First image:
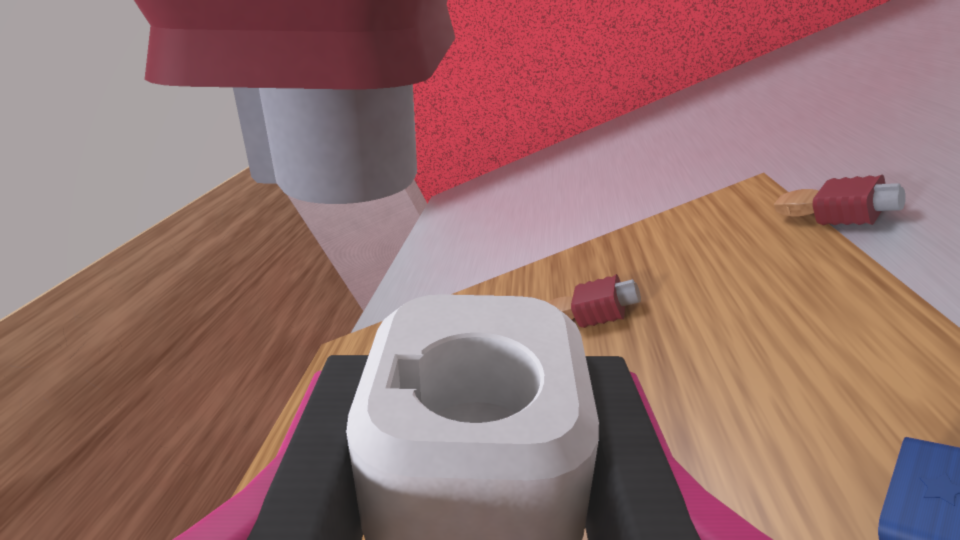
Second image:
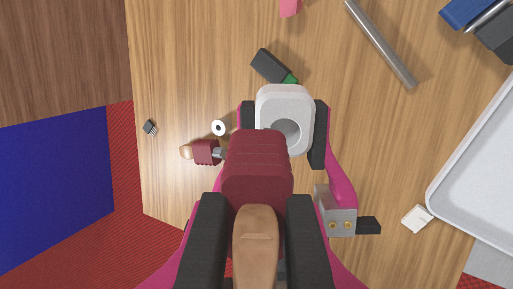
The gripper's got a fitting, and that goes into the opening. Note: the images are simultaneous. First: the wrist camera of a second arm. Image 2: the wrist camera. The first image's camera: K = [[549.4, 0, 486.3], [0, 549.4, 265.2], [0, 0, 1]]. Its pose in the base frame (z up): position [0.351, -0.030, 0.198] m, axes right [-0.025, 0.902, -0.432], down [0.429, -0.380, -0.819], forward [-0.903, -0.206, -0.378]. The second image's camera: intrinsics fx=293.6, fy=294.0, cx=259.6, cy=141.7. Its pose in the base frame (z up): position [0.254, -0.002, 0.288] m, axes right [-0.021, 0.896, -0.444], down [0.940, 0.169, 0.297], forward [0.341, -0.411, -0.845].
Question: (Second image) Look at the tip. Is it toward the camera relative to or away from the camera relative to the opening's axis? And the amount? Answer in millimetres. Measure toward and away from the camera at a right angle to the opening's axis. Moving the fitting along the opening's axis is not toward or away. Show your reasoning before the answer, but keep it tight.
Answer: The second image: tip at x=257, y=155, opening at x=284, y=134
The first image: tip at x=348, y=178, opening at x=476, y=372
Let g be the gap along the axis, d the offset away from the second image's camera, and s the offset to the right in the second image
s ≈ -12.5 mm
In the second image it looks 6.2 mm out along the axis: 0.38 g + 0.92 d + 0.11 s = 6.2
In the first image it looks 18.8 mm out along the axis: 0.76 g - 0.64 d + 0.05 s = 18.8
Solving: g = 24.1 mm, d = -1.7 mm
Final answer: toward, 1.7 mm

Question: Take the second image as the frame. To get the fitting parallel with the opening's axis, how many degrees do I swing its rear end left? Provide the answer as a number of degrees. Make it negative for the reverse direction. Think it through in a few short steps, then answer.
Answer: Tip at x=257, y=155
50 mm back along its center line: x=255, y=245
If it were straight, that would be at x=255, y=245
The difference has a component of 0.0 px right
At about 4.09 px/mm, that's 0.0 / 4.09 = 0.0 mm
Its rear end leans asin(0.0 / 50) = 0° that way
Final answer: 0
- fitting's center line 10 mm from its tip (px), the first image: x=336, y=73
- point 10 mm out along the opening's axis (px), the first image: x=476, y=302
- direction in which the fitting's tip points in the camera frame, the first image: [-0.01, 0.87, 0.49]
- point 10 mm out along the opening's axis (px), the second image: x=286, y=142
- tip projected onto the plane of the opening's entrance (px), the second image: x=258, y=132
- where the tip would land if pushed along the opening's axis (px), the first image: x=371, y=368

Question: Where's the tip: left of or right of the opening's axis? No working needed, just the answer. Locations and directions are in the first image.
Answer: left

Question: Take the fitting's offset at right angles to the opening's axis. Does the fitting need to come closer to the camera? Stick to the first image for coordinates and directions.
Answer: Yes.

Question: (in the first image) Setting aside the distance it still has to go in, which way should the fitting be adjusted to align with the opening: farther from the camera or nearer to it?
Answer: Nearer
